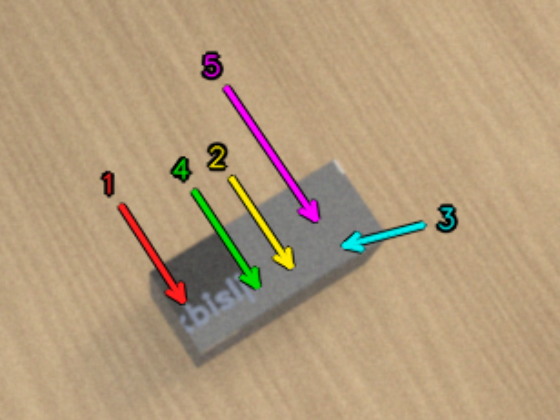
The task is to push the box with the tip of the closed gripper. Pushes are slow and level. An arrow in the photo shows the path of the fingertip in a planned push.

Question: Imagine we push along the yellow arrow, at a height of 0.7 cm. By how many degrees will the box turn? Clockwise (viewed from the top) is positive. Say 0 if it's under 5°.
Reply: 41
